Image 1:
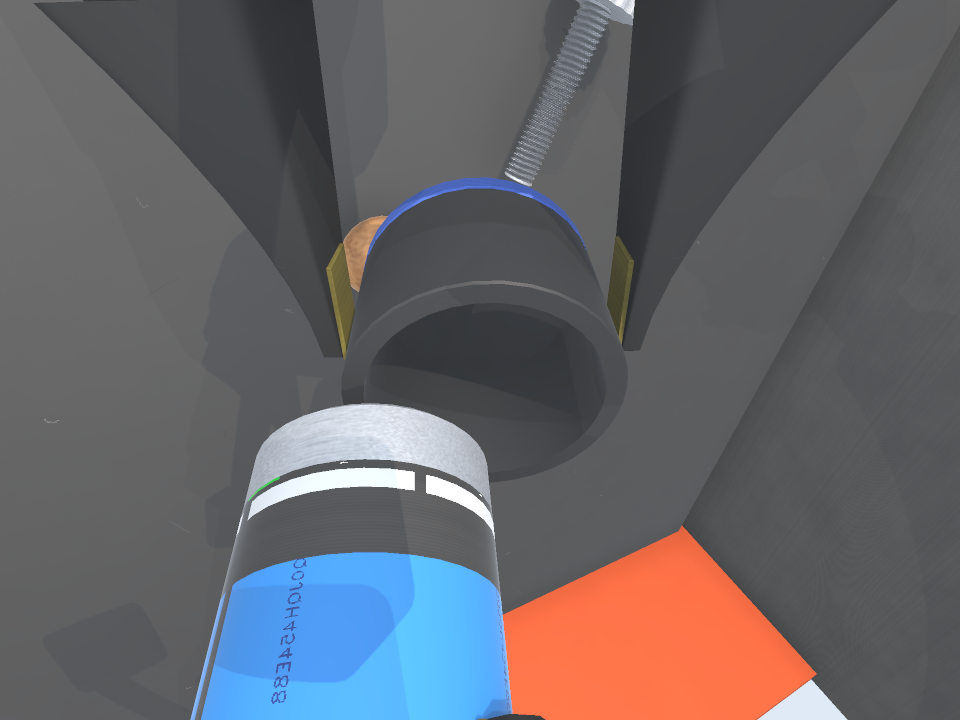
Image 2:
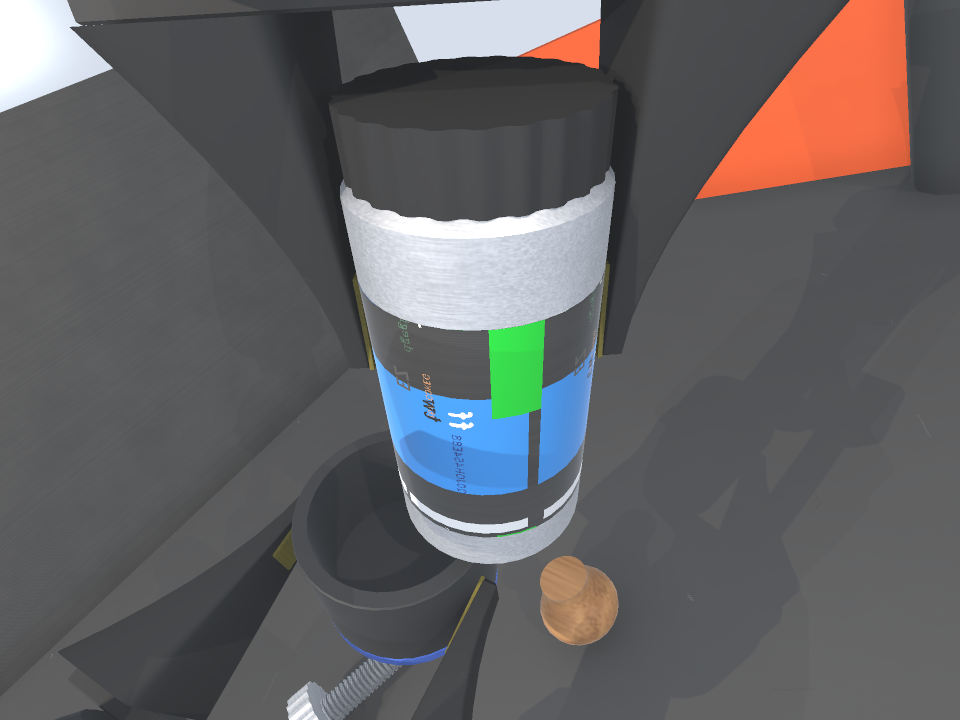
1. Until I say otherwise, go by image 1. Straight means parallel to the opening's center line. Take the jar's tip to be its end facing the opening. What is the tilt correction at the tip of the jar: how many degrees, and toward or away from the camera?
4° away from the camera
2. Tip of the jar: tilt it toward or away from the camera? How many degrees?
Away, 4°
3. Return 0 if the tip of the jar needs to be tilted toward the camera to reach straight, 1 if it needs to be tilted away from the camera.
1
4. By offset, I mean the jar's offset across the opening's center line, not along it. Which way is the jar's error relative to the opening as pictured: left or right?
Left
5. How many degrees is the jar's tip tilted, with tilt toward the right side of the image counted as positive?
-2°
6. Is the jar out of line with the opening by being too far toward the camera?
No
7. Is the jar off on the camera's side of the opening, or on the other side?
the other side
